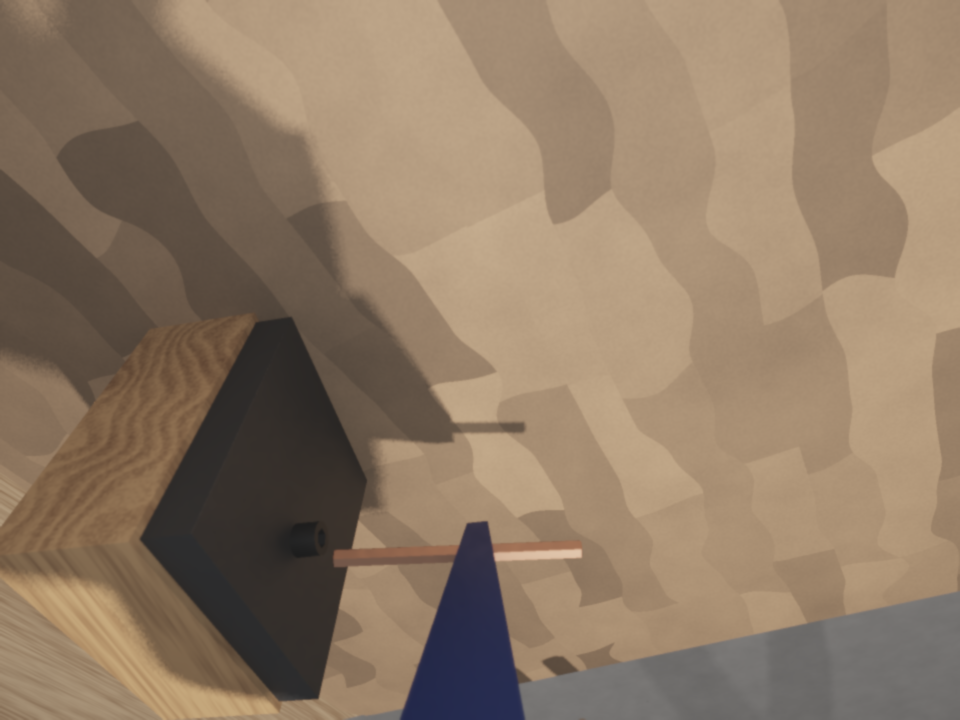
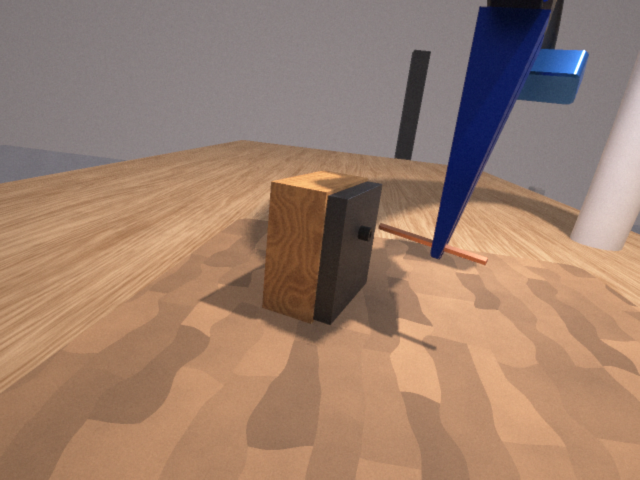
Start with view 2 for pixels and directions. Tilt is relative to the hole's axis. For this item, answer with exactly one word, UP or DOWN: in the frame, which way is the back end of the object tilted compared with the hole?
DOWN
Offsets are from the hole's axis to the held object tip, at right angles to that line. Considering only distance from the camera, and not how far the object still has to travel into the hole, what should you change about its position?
Move it farther from the camera
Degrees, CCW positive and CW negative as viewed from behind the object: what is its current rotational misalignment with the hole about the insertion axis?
-20°
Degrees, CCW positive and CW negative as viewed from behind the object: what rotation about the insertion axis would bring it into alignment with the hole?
20°
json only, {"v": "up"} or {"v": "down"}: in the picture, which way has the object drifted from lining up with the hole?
{"v": "up"}
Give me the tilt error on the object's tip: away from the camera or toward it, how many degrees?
Away from the camera, 9°
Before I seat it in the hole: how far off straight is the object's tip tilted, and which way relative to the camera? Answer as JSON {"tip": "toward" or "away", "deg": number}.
{"tip": "away", "deg": 9}
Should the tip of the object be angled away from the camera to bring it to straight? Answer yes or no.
no
